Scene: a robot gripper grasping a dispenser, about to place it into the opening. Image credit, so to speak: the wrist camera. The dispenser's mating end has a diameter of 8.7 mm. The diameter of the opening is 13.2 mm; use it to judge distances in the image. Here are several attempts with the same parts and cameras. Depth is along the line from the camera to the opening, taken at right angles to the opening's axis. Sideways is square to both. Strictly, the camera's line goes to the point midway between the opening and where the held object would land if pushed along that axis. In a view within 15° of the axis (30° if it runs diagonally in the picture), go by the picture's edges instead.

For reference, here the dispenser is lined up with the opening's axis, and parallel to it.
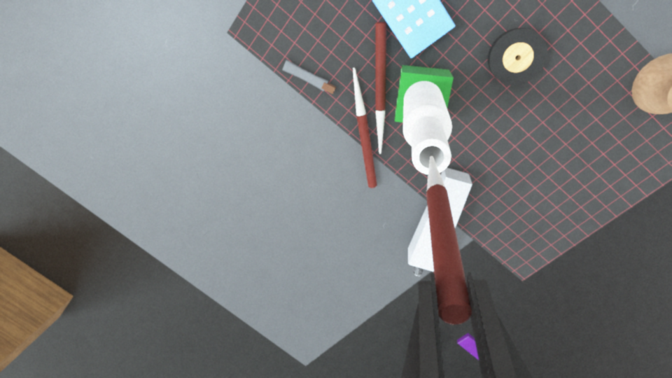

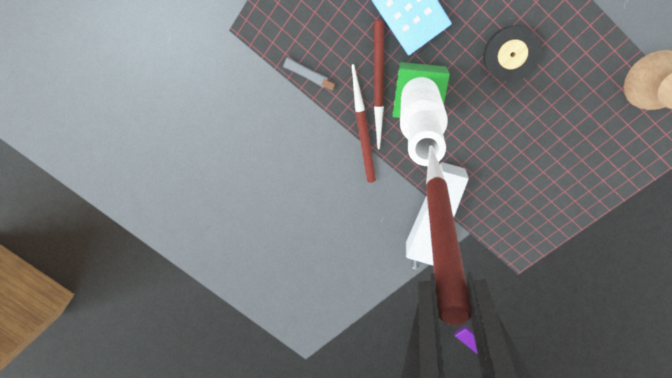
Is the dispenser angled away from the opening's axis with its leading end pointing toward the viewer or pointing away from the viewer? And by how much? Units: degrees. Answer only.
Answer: Toward, 3°
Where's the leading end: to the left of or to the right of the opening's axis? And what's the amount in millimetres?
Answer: Right, 2.3 mm
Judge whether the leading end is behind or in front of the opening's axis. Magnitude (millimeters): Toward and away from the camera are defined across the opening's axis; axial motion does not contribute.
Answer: In front, 4.4 mm
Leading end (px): x=431, y=147
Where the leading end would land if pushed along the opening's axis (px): x=430, y=140
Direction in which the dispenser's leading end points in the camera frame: [0.15, -0.48, 0.86]
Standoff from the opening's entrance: 10.1 mm

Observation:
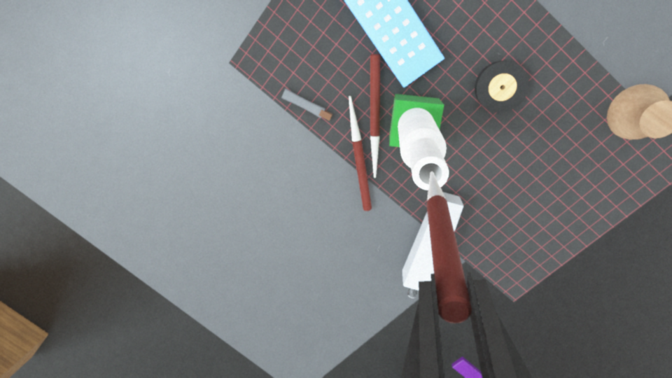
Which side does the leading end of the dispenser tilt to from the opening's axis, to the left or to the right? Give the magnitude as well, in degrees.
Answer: Right, 3°
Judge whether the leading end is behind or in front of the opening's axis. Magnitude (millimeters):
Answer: In front, 4.3 mm
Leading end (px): x=431, y=173
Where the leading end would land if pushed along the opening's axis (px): x=429, y=166
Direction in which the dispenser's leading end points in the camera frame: [0.17, -0.36, 0.92]
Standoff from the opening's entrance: 11.1 mm

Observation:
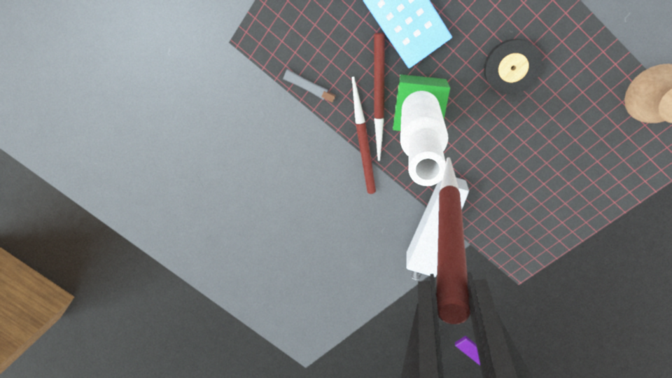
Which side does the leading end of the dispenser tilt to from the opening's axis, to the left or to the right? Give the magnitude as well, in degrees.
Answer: Right, 4°
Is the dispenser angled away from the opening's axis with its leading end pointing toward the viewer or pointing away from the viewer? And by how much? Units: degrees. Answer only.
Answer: Away, 1°
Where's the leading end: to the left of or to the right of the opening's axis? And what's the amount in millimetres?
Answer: Right, 11.8 mm
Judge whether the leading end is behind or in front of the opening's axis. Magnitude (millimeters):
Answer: In front, 5.8 mm
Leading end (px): x=448, y=158
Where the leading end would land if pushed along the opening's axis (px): x=447, y=155
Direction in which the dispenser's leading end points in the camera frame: [0.24, -0.43, 0.87]
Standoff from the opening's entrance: 4.7 mm
